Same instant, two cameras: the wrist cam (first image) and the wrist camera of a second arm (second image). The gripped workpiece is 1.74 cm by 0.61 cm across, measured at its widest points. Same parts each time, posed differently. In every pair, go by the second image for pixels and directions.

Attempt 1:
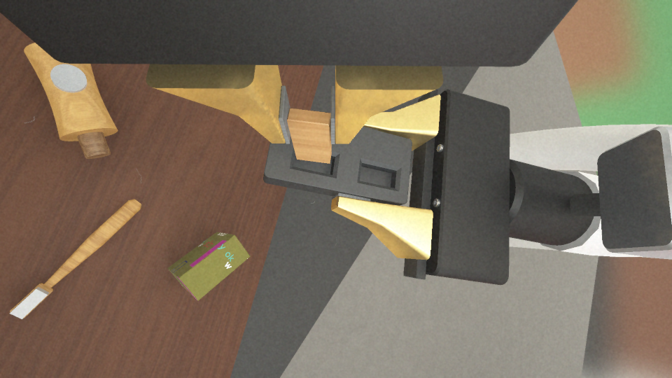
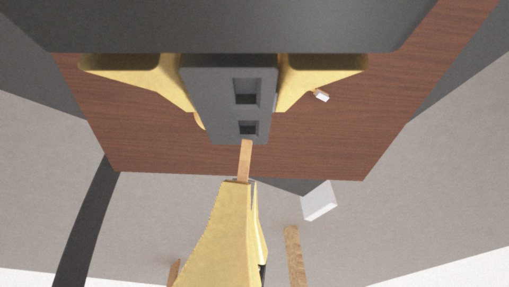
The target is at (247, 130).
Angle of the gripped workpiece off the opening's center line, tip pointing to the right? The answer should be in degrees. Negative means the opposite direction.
6.5

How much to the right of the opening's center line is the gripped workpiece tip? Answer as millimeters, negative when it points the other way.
0.3

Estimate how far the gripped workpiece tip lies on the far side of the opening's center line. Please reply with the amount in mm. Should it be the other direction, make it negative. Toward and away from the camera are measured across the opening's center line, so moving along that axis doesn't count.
2.0

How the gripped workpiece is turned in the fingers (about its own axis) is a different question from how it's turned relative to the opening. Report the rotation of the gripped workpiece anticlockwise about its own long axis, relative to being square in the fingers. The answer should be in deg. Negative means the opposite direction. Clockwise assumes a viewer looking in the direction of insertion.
-7.7

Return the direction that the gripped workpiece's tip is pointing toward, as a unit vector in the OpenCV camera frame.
[0.12, -0.99, 0.10]

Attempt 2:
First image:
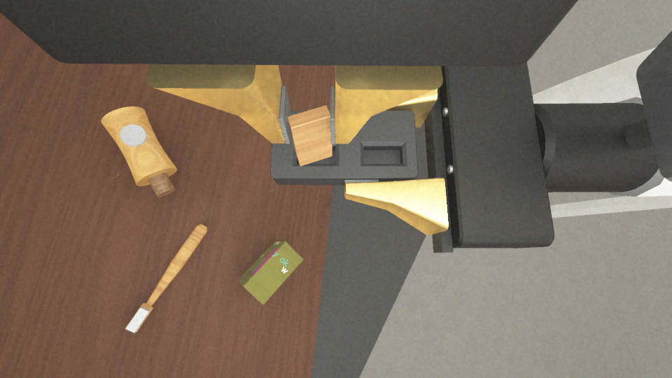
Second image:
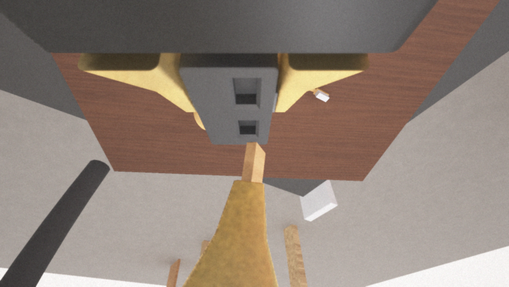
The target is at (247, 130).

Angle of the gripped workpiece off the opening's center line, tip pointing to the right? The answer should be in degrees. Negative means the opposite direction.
7.4

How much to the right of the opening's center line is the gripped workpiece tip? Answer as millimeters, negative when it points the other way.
6.0

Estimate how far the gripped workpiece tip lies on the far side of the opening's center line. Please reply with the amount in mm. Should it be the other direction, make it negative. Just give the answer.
-0.3

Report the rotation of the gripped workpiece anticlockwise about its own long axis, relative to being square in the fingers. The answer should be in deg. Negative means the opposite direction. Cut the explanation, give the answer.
20.1

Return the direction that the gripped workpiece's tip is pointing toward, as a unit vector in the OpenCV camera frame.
[0.13, -0.91, 0.38]

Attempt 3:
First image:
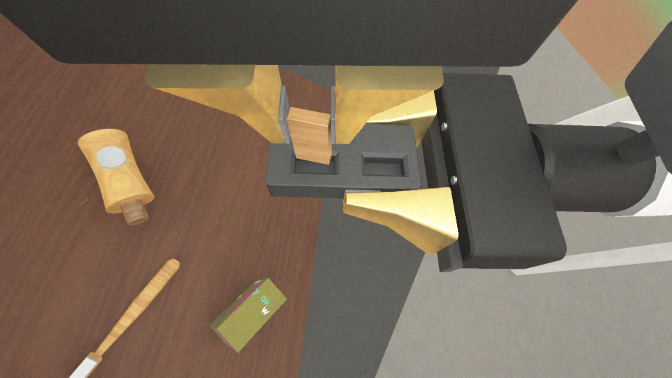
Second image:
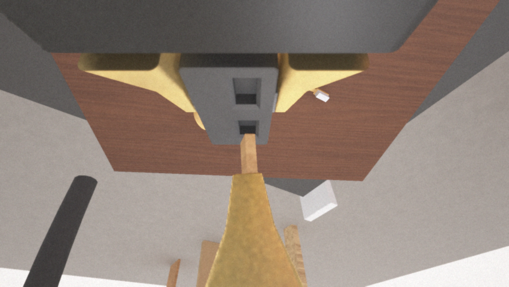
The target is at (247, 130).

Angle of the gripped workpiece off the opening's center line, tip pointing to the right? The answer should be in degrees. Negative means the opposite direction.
-3.8

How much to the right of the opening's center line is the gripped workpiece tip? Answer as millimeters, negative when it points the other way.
0.0

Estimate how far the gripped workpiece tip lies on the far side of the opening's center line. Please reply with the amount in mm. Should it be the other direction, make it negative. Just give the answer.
0.6

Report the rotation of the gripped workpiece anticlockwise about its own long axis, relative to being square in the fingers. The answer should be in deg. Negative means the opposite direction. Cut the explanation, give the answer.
-12.0

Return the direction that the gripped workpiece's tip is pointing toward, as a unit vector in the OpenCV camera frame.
[-0.06, -0.95, 0.31]

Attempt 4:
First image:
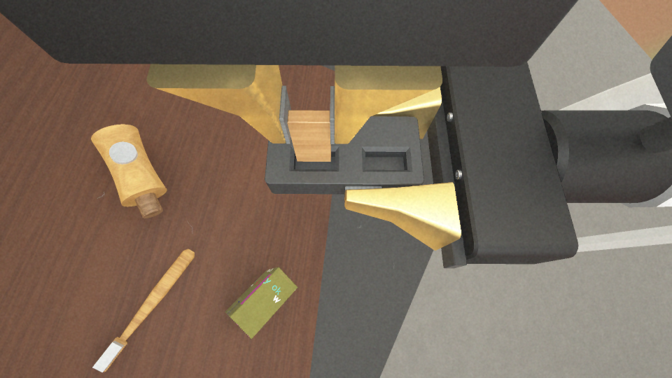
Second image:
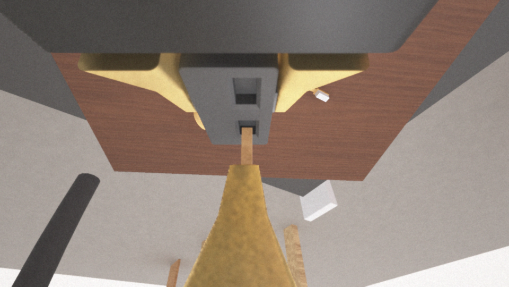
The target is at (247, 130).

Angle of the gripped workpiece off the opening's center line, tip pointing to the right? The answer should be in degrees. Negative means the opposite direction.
0.0

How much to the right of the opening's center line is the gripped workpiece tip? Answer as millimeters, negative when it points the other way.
0.0

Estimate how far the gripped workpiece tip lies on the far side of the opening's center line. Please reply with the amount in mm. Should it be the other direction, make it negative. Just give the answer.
0.0

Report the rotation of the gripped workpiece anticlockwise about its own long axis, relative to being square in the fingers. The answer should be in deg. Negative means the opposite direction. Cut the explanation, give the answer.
0.0

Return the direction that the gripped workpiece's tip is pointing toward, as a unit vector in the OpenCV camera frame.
[0.00, -0.93, 0.37]

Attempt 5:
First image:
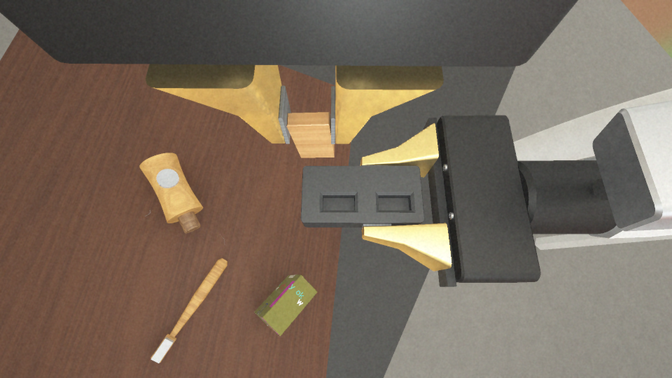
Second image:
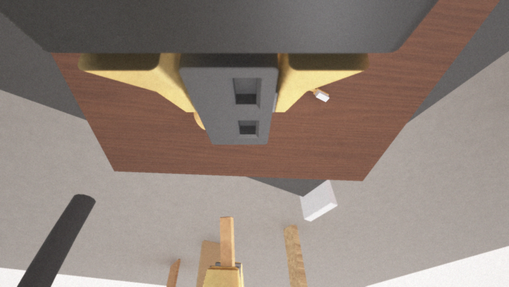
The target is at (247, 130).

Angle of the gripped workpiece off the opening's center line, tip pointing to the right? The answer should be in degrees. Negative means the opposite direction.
-4.0

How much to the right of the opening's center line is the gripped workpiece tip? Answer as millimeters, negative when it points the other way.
-11.1

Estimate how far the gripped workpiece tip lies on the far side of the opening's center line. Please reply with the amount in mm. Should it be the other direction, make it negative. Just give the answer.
11.8

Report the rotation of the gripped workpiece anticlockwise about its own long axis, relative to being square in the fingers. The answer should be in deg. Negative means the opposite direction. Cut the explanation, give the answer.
0.2

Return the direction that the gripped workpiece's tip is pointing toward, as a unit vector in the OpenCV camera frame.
[-0.07, -0.94, 0.33]

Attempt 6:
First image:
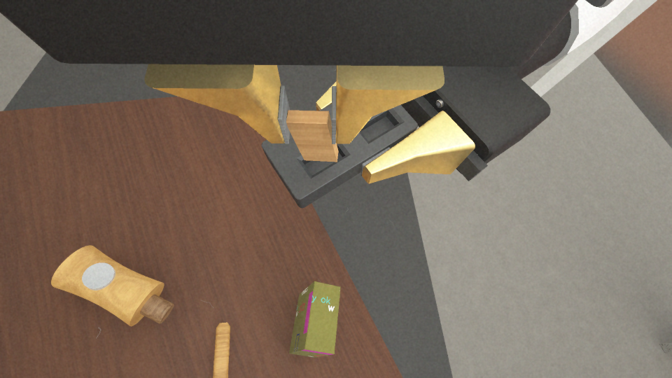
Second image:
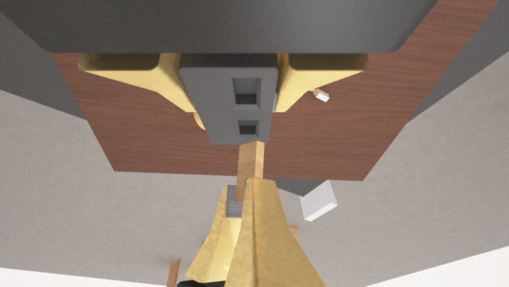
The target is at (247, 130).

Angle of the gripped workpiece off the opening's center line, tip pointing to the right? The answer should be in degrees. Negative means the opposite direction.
3.6

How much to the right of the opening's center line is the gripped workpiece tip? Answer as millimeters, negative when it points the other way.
2.9

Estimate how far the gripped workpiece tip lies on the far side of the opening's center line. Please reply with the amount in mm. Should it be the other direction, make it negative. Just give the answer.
2.8

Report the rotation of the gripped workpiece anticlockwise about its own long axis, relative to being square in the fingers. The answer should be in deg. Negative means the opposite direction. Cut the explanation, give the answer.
-6.1

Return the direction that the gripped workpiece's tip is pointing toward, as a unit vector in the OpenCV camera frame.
[0.07, -0.96, 0.26]
